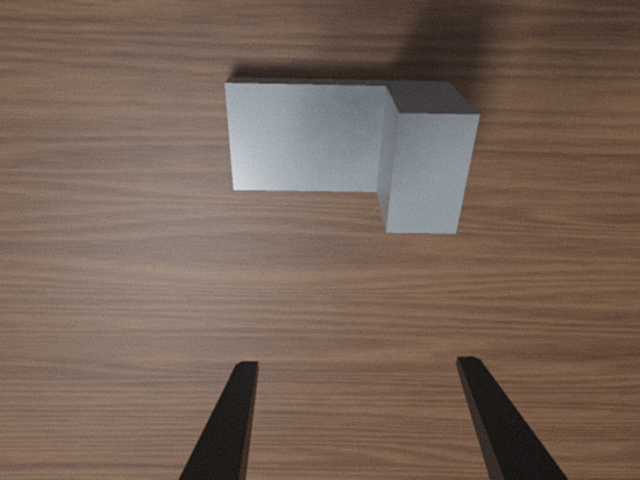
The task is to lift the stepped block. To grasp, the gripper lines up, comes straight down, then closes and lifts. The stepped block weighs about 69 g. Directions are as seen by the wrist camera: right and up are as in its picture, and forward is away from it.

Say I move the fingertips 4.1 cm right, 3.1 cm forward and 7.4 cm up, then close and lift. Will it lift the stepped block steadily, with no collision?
Yes.
